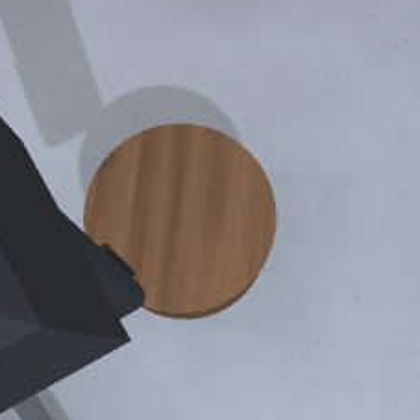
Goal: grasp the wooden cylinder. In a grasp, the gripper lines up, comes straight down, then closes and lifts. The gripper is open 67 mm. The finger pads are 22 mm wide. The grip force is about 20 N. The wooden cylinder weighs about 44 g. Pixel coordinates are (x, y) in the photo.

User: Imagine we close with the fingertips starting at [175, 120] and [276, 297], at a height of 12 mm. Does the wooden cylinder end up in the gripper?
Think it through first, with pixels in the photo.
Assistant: Way in: clear.
The fingers overlap it by 18 mm from their tips.
Width at the pads: 54 mm
Once gripped, the pads press on it about 10° from head-on.
Weight: about 44 g
Center of mass: [183, 228], 16 mm horizontally from the middle of where it's gripped
The pads can hold that.
Answer: Yes.
